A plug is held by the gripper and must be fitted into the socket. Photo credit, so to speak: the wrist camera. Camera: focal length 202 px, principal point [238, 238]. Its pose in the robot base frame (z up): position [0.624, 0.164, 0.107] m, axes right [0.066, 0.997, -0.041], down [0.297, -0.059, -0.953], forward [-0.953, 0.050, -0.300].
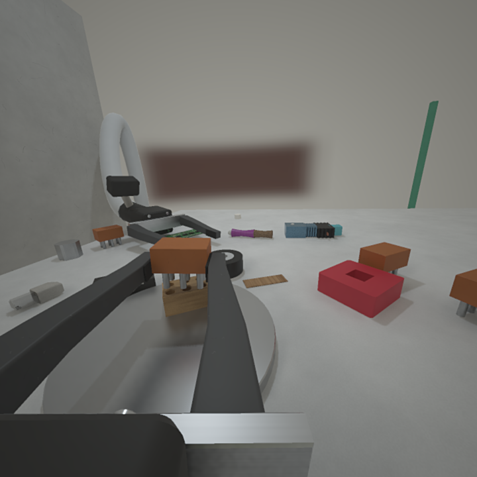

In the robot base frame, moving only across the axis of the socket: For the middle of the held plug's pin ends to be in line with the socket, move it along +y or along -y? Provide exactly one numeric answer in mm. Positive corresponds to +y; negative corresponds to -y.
-2
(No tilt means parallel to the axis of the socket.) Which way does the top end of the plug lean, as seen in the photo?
Right
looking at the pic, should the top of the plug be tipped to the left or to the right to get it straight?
left
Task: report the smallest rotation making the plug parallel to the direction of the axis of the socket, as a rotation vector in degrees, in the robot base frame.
[3, 0, 0]
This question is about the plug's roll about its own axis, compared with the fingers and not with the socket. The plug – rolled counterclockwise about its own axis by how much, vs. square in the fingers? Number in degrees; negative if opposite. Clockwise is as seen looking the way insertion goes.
0
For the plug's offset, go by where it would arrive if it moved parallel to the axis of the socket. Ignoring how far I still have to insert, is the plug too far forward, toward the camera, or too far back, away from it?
It's too far forward.
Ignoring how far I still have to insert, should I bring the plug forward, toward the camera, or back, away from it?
I should bring it back.
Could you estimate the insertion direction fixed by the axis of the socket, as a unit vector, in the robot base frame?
[0.00, 0.00, -1.00]
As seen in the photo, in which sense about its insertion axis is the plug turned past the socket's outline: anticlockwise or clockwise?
clockwise
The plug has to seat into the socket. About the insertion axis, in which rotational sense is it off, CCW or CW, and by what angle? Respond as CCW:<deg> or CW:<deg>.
CW:19
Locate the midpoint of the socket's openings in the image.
[185, 284]
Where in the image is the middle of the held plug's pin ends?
[185, 283]
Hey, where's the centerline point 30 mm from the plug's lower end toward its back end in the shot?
[182, 245]
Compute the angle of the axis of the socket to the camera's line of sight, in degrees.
61 deg
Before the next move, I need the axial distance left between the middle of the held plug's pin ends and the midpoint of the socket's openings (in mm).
5 mm
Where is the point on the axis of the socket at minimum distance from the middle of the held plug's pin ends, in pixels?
[184, 278]
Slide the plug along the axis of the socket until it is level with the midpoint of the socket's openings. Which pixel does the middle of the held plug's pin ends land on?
[186, 289]
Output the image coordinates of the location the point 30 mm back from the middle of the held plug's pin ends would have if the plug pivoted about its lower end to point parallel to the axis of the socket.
[180, 245]
